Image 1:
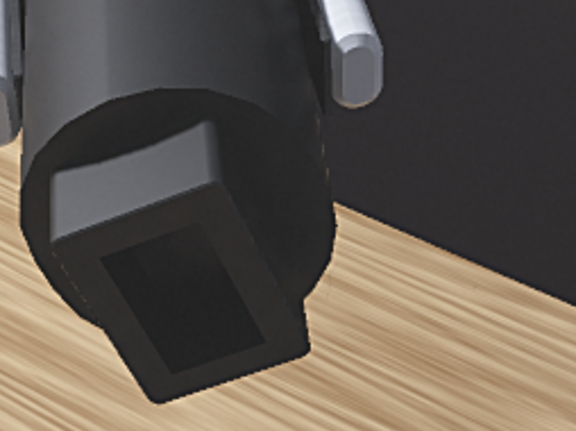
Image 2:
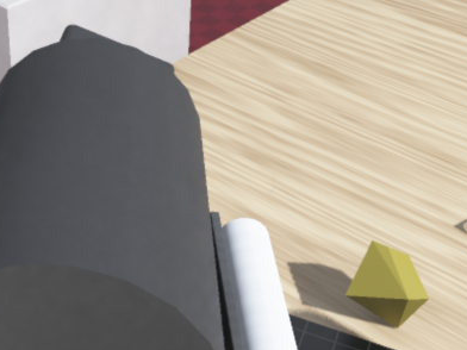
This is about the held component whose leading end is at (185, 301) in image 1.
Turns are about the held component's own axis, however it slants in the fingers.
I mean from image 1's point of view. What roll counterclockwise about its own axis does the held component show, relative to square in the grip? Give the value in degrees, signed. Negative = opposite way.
+20
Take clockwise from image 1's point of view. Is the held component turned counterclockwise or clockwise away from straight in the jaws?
counterclockwise
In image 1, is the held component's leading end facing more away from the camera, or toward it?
toward
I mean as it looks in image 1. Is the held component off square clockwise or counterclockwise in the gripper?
counterclockwise
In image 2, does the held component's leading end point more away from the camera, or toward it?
away
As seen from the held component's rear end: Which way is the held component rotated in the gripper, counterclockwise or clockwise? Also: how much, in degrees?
clockwise, 20 deg
